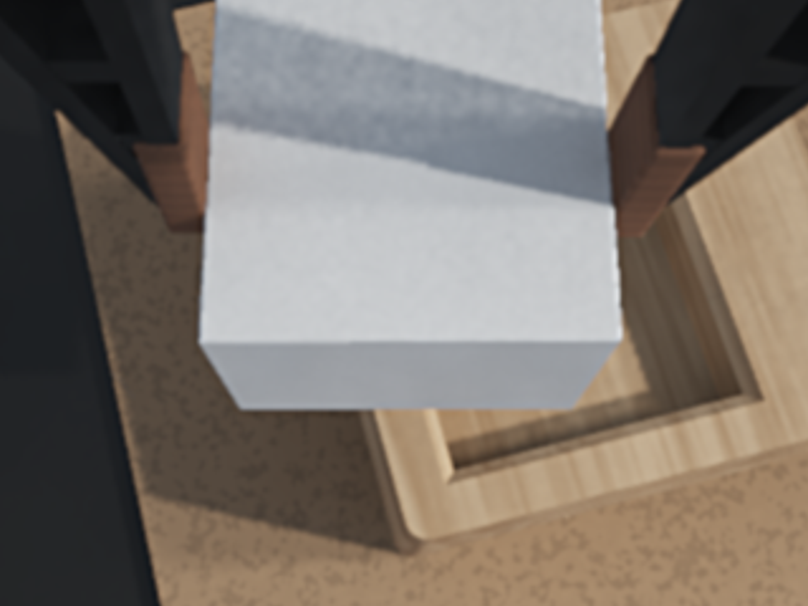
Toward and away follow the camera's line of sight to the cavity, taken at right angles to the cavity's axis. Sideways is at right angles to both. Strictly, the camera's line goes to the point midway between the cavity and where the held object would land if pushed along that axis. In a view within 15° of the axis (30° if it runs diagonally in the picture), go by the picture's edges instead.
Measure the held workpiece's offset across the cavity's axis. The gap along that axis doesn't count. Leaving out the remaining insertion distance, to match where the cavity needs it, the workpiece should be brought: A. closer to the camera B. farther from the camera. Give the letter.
B
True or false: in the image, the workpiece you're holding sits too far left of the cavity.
True
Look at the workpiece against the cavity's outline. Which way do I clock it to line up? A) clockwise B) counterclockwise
B
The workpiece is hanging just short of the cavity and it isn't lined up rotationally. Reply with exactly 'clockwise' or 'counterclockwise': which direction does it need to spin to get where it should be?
counterclockwise
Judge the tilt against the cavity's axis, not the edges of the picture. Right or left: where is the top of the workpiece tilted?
left
